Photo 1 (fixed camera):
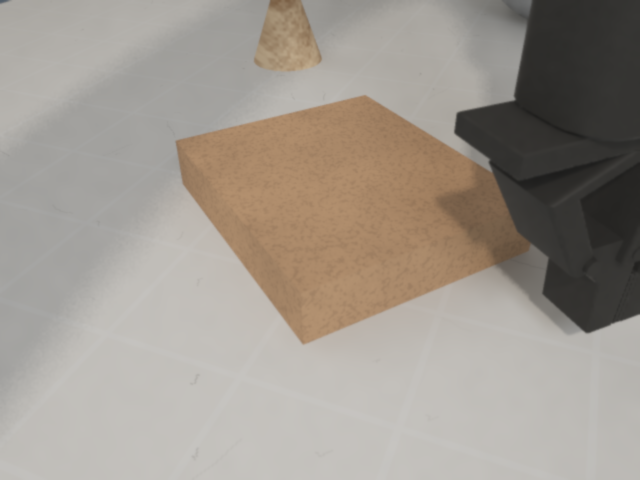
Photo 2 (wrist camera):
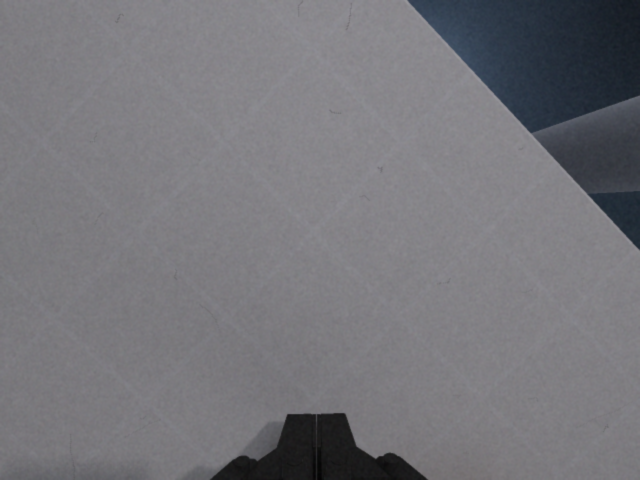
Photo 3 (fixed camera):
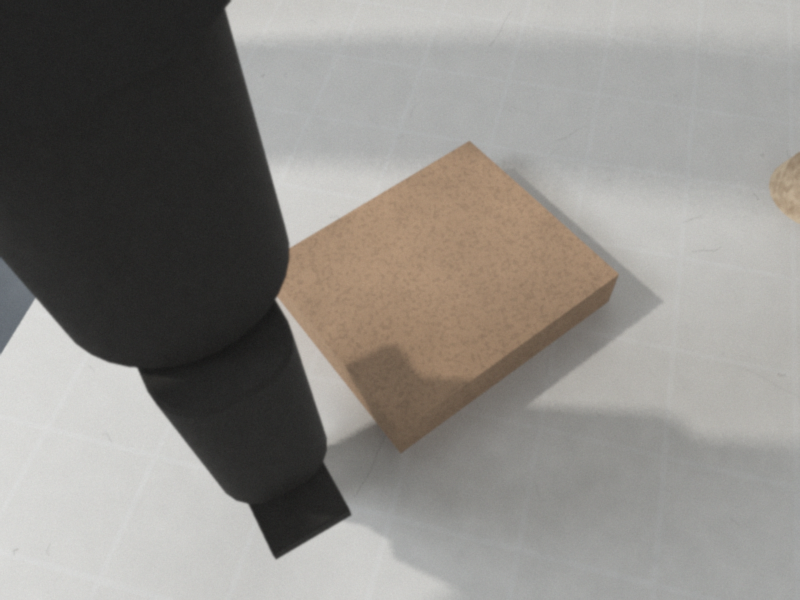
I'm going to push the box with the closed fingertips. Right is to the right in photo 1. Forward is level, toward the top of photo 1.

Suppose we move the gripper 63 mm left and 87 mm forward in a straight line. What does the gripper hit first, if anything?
The box
